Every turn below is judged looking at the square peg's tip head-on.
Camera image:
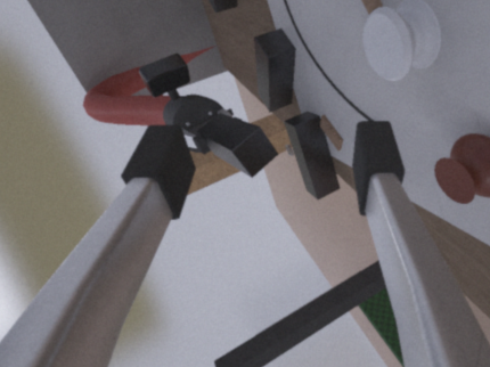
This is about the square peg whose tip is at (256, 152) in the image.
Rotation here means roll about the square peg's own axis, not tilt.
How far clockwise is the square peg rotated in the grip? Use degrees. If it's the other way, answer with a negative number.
-12

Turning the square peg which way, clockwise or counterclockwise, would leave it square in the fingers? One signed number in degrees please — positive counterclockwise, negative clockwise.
-12

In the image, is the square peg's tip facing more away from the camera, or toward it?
toward
